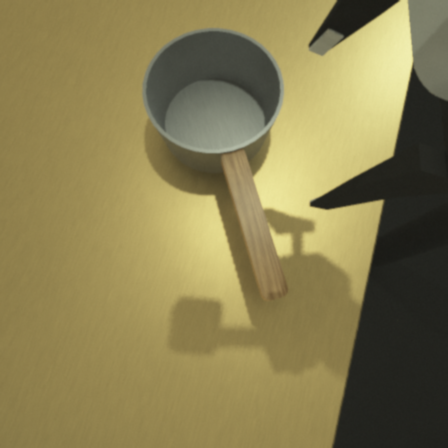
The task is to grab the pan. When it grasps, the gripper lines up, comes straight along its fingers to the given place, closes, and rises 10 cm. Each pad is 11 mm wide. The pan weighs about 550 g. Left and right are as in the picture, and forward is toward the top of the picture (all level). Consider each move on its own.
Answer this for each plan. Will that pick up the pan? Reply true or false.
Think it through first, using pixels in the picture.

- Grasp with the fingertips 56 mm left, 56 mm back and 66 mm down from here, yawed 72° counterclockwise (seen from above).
Open fingertips: (159, 219) and (282, 266)
Their height above the table: 109 mm
Way in: clear.
Between the pads: nothing. They close 50 mm short of it.
Answer: false

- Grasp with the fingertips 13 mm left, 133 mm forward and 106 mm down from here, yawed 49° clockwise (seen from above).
Open fingertips: (227, 79) and (304, 26)
Their height above the table: 70 mm
Way in: clear.
Between the pads: nothing. They close 3 mm short of it.
Answer: false
